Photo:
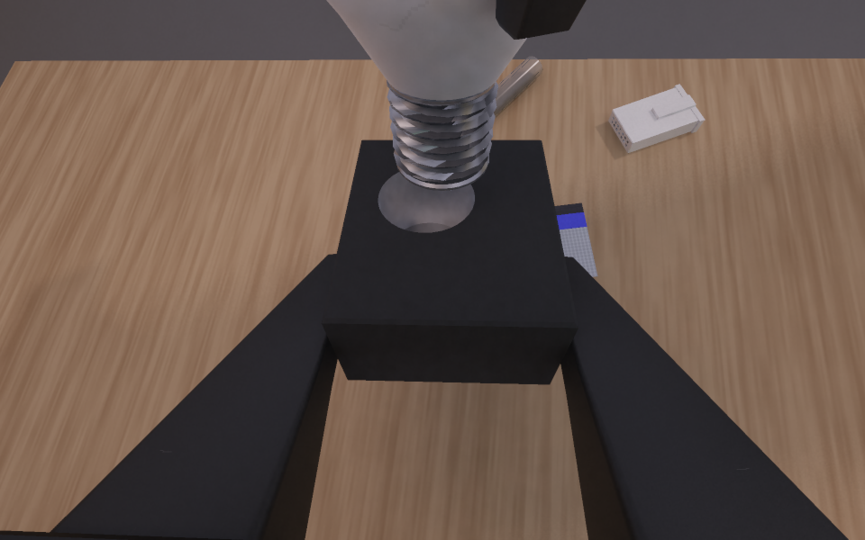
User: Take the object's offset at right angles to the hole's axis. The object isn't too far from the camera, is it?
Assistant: Yes, it is.
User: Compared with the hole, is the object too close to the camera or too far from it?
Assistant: Too far
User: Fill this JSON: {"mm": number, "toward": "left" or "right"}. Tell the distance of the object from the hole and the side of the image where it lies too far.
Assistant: {"mm": 3.1, "toward": "right"}
